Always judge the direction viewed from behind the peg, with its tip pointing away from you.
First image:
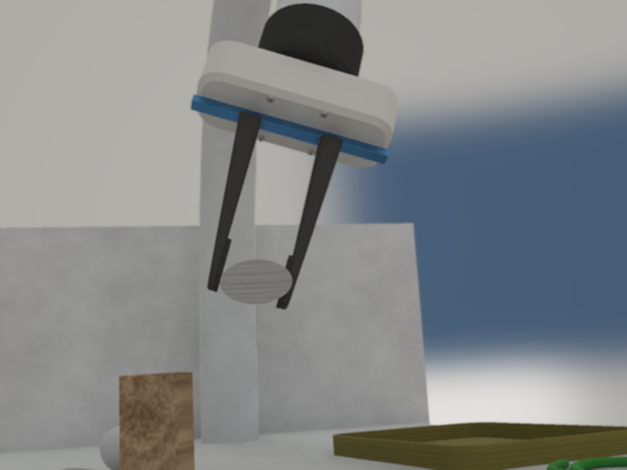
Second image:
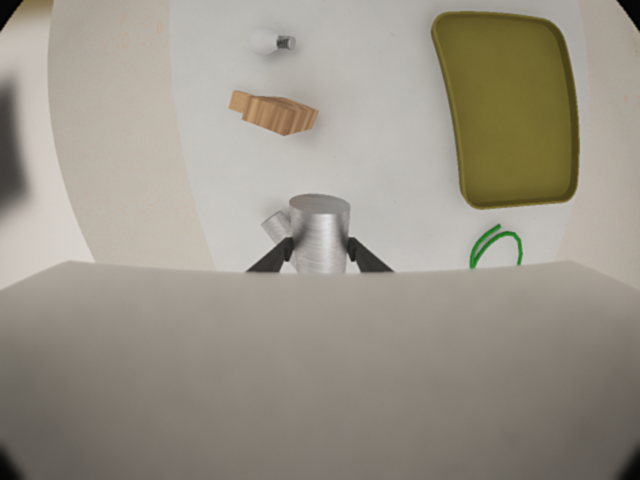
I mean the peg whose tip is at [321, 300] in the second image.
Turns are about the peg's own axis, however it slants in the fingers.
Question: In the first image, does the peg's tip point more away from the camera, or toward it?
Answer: toward
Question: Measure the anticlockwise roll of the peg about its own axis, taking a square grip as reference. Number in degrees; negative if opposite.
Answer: -17
